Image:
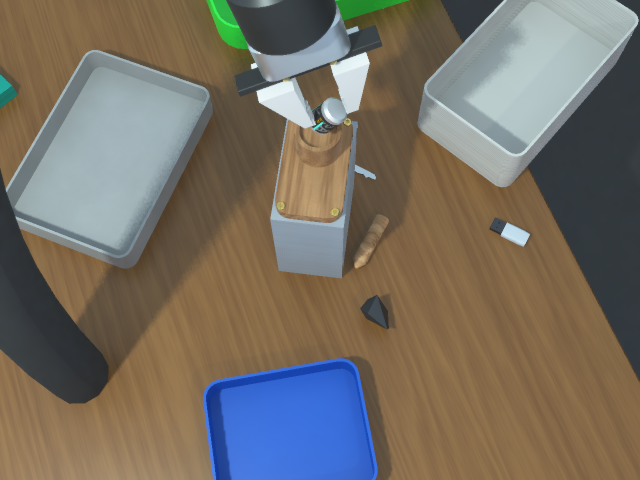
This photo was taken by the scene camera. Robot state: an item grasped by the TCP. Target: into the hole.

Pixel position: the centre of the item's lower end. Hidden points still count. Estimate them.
(318, 123)
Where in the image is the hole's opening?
(318, 130)
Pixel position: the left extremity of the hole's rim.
(299, 130)
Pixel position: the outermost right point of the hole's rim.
(337, 129)
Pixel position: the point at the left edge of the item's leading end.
(308, 120)
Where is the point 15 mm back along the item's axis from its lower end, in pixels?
(328, 115)
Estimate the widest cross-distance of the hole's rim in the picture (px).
38
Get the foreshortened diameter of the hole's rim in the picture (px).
34
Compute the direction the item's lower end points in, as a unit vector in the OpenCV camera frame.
[-0.51, 0.26, 0.82]
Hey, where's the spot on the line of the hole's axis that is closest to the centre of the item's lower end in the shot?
(317, 122)
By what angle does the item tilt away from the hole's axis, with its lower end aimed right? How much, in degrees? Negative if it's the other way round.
-31
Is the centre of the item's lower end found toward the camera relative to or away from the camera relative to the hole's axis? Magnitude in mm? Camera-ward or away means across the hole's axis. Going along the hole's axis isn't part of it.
0.9 mm toward
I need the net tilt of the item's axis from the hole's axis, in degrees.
32
